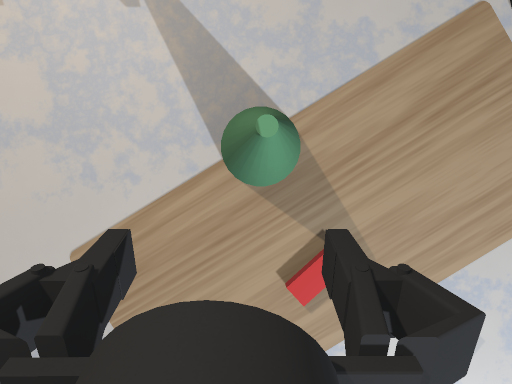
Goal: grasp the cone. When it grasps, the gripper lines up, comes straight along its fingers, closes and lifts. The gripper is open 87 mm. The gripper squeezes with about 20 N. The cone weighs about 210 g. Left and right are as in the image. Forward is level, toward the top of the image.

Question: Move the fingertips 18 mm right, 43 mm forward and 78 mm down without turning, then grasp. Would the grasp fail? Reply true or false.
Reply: true

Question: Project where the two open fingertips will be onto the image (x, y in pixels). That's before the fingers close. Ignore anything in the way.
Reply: (198, 165) and (326, 165)
